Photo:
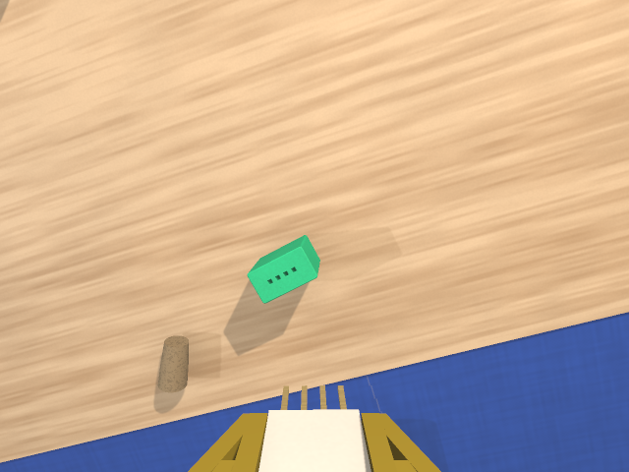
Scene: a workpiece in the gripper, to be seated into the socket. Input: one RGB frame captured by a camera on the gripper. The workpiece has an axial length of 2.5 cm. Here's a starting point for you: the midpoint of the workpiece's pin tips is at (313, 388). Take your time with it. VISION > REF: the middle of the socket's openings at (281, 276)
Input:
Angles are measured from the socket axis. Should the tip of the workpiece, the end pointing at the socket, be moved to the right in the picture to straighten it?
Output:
Yes

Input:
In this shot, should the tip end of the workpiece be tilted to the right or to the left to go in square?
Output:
It should be tilted to the right.

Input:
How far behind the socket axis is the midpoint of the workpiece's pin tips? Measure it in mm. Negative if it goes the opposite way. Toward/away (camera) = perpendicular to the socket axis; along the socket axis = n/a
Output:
-4.7

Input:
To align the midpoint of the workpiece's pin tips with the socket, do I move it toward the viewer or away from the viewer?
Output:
away

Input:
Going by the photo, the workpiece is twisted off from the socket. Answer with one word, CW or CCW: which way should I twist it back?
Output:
CCW

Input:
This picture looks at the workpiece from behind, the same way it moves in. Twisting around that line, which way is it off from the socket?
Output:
Clockwise.

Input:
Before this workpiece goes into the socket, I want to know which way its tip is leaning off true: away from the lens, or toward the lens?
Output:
Away from the lens

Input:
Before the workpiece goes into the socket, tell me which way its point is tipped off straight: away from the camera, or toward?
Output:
Away

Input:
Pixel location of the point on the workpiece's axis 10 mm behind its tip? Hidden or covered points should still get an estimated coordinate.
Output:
(314, 424)

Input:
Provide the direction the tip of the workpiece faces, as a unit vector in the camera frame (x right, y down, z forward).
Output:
[-0.01, -0.19, 0.98]

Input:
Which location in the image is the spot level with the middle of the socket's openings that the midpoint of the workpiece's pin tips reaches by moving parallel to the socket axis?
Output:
(325, 276)
